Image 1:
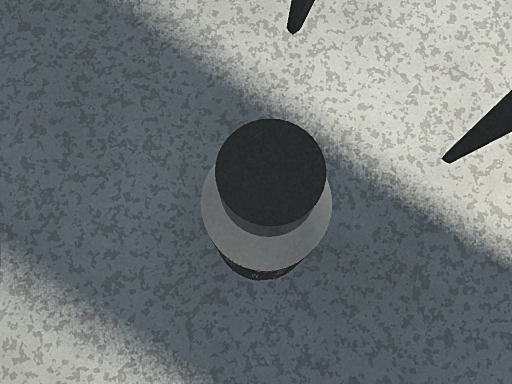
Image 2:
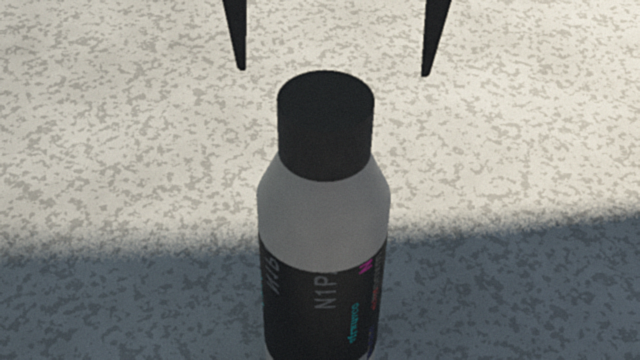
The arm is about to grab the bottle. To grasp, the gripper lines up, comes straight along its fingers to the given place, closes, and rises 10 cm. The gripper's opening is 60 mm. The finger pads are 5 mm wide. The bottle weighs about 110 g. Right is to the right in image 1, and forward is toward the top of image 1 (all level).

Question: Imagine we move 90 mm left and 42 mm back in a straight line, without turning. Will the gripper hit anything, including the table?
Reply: Yes
